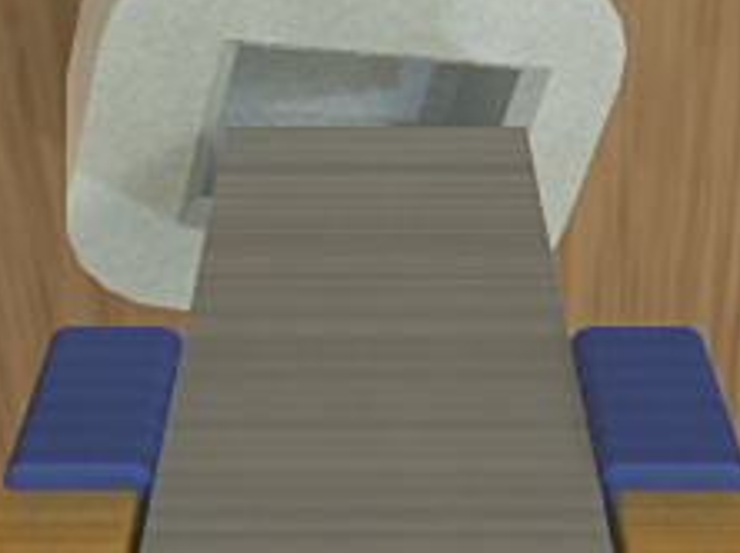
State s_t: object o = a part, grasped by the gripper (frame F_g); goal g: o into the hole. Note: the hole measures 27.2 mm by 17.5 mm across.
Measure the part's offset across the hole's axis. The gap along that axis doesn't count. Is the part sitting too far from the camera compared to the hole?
Yes
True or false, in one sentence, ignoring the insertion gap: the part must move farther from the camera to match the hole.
False, it must not move farther from the camera.
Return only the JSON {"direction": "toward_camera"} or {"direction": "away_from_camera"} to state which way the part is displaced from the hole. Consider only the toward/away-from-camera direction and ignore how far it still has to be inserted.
{"direction": "away_from_camera"}
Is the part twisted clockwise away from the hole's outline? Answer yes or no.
No
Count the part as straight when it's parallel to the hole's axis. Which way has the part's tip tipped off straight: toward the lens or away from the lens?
Away from the lens, by 16°.
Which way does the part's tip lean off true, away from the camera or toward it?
Away
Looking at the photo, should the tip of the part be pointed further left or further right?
It should be pointed further left.
